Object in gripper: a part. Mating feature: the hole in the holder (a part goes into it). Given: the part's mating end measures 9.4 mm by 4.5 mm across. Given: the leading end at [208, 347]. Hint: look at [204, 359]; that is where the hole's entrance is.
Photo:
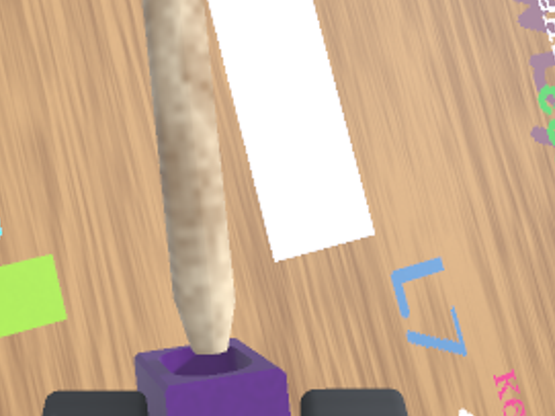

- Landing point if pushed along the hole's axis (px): [210, 364]
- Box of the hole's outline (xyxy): [159, 345, 252, 376]
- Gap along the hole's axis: 1.4 mm
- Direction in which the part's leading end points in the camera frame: [0.10, 0.99, -0.02]
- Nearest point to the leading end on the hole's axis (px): [202, 343]
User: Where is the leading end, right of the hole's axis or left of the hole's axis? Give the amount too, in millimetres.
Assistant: Right, 0.4 mm
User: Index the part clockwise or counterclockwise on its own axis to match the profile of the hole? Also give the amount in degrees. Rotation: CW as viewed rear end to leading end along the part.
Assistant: Counterclockwise, 5.1°
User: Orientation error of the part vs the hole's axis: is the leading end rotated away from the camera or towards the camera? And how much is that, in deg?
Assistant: 0.0°
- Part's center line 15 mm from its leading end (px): [189, 166]
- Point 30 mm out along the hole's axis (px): [166, 5]
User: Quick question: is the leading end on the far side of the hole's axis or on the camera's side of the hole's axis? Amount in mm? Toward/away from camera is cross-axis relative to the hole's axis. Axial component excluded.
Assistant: Camera's side, 2.0 mm
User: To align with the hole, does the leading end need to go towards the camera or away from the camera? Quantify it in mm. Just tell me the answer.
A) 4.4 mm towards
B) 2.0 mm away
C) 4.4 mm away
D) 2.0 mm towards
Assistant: B
